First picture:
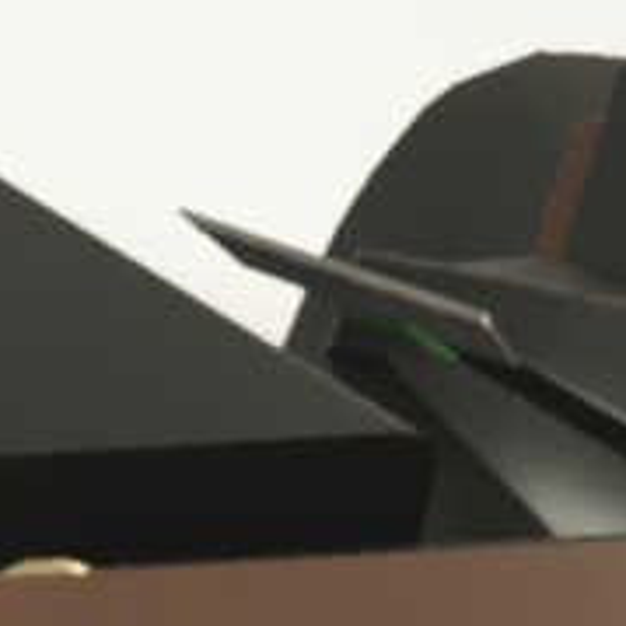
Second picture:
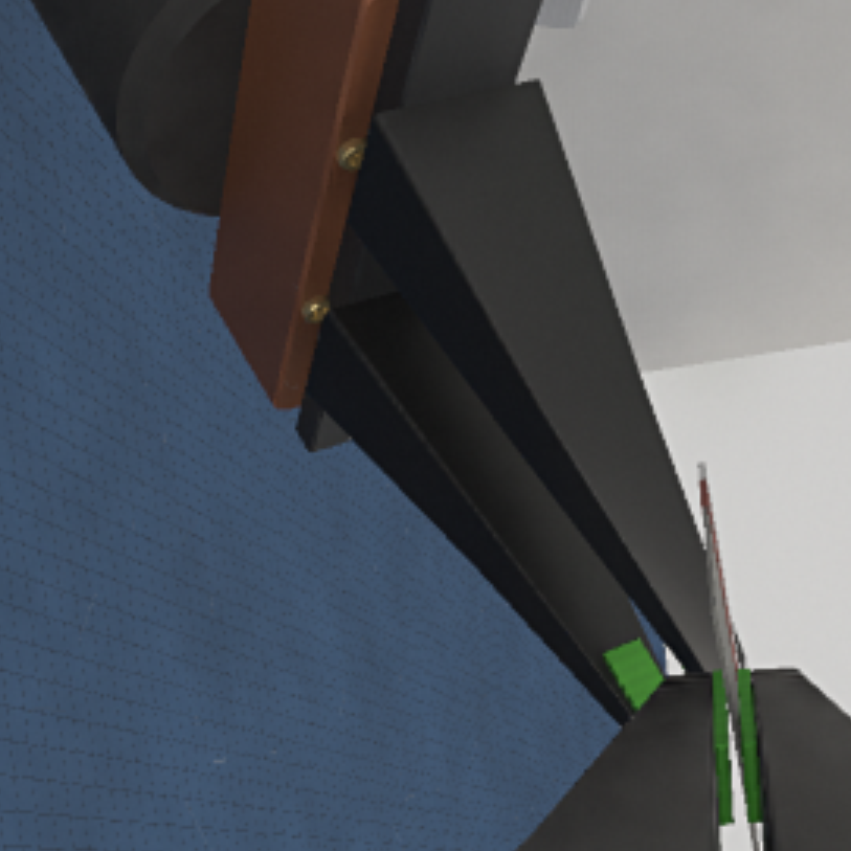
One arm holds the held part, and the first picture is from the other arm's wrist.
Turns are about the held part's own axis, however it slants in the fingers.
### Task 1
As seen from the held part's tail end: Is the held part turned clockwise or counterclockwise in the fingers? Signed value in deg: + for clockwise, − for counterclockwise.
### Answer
-5
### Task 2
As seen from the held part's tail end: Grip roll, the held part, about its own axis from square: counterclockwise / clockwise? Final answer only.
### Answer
counterclockwise
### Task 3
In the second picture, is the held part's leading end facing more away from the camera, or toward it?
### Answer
away
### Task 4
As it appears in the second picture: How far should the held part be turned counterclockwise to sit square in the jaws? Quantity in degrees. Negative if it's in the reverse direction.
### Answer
-5
